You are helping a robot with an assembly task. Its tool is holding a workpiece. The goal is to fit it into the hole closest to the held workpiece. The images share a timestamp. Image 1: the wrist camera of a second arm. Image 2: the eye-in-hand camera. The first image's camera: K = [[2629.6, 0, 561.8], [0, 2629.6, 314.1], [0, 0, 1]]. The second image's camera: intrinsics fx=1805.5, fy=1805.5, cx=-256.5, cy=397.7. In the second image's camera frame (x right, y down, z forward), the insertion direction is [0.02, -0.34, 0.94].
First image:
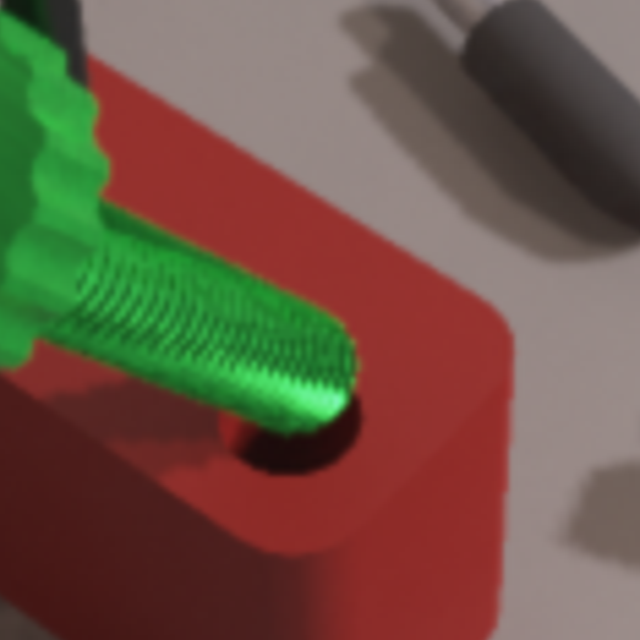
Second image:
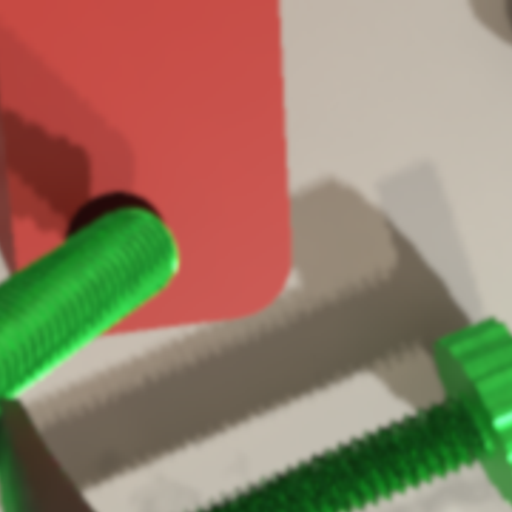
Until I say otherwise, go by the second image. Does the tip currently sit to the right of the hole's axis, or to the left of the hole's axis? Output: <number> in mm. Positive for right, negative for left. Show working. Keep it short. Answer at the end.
Tip at (135, 252), hole at (115, 241)
Gap along the axis ≈ 4.9 mm
Pushed straight in, it lands at (127, 240)
Its miss has a component of 11.9 px right
Scale that way ≈ 9.2 px/mm
Offset = 11.9 / 9.2 = 1.3 mm
Final answer: +1.3

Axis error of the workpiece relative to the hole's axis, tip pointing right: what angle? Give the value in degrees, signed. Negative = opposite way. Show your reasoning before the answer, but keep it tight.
Tip at (135, 252)
30 mm back along its center line: (7, 337)
If it were straight, that would be at (195, 339)
The difference has a component of 178.3 px left
At about 10.85 px/mm, that's 178.3 / 10.85 = 16.4 mm
Its tail end leans asin(16.4 / 30) = 33° that way, so its tip points right
Final answer: +33

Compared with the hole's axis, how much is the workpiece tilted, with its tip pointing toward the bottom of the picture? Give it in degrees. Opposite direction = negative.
-3

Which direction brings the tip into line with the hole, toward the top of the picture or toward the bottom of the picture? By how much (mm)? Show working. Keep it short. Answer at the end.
Tip at (135, 252), hole at (115, 241)
Gap along the axis ≈ 4.9 mm
Pushed straight in, it lands at (127, 240)
Its miss has a component of 0.7 px toward the top of the picture
Scale that way ≈ 8.91 px/mm
Offset = 0.7 / 8.91 = 0.1 mm
Final answer: Down, 0.1 mm
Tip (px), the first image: (300, 370)
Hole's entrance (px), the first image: (290, 417)
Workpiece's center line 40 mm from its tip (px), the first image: (43, 256)
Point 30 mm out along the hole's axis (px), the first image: (277, 161)
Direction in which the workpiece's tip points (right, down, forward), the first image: [0.31, 0.20, 0.93]
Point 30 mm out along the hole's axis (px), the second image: (170, 323)
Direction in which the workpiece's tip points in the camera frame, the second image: [0.57, -0.33, 0.76]
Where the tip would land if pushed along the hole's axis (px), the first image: (302, 408)
